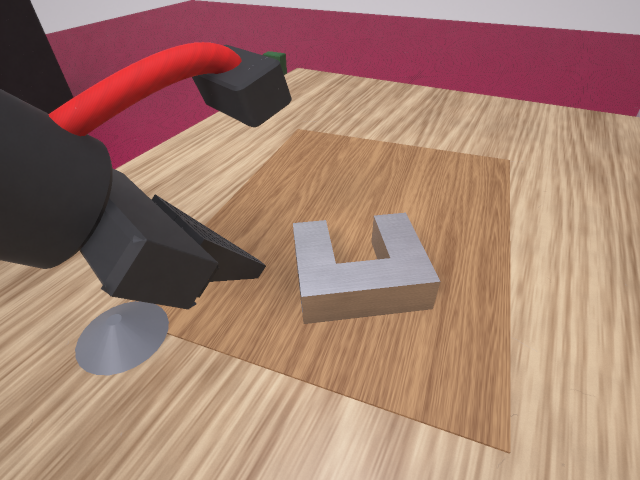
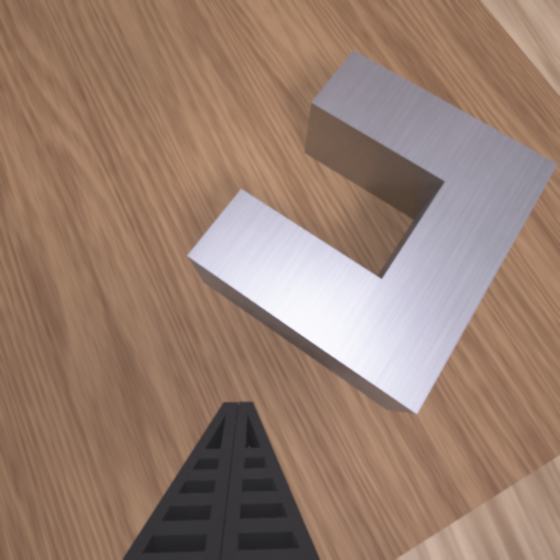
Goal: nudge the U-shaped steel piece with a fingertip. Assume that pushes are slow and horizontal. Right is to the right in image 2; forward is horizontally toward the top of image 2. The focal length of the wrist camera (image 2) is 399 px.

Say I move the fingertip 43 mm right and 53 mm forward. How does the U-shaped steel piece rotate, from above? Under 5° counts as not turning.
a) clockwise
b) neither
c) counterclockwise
b

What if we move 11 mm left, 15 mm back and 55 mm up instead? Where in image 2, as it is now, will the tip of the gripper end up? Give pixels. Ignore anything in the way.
(146, 528)

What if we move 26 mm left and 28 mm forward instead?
(163, 327)

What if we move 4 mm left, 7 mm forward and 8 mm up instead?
(224, 392)

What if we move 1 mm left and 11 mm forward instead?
(235, 380)
